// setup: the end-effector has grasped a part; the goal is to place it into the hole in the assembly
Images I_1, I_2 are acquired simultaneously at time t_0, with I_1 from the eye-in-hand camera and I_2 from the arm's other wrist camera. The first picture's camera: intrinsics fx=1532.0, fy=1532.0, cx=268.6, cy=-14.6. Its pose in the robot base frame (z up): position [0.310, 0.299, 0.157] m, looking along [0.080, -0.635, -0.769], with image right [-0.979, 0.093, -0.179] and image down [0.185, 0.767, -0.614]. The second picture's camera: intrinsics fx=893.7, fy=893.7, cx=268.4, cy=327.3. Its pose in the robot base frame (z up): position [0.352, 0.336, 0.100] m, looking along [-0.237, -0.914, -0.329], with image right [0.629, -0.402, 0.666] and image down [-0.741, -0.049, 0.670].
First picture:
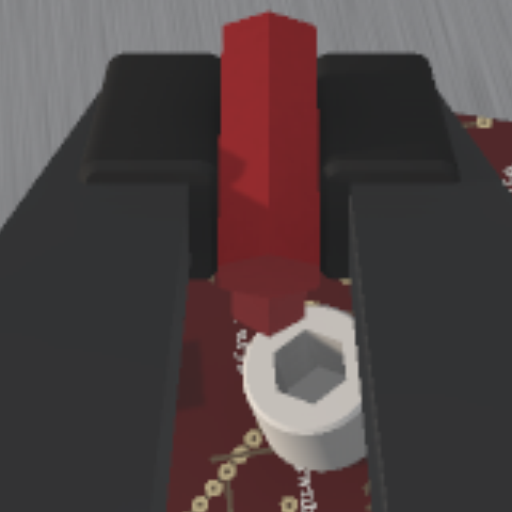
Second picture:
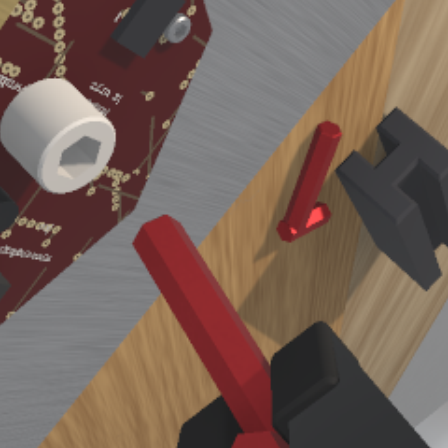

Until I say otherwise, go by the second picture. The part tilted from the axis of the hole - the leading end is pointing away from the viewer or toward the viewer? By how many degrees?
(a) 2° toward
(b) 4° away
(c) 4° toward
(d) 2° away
b
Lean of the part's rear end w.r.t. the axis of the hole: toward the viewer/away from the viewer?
Toward
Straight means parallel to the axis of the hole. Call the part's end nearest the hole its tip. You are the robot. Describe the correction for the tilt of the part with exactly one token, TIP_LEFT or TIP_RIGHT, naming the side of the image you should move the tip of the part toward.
TIP_LEFT
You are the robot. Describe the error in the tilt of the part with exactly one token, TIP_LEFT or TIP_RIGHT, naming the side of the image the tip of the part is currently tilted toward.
TIP_RIGHT
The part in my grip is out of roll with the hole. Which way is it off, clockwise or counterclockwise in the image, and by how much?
Clockwise, by 6°.
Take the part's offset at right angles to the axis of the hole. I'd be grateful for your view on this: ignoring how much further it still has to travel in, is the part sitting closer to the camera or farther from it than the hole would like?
closer
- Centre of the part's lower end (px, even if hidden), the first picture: (269, 299)
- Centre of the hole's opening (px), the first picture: (309, 366)
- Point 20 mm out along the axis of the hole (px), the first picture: (269, 261)
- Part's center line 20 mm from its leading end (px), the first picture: (269, 195)
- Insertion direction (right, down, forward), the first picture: [0.18, 0.61, 0.77]
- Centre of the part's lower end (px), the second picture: (154, 230)
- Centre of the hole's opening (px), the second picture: (79, 157)
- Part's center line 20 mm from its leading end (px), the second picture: (231, 356)
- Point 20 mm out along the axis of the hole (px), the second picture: (173, 254)
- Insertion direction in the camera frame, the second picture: [-0.67, -0.67, 0.33]
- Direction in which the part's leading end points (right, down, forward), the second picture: [-0.50, -0.77, 0.39]
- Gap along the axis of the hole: 16.7 mm
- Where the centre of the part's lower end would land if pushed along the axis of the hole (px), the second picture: (75, 150)
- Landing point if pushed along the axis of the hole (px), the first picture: (302, 384)
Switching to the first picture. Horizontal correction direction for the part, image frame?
right
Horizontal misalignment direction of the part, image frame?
left
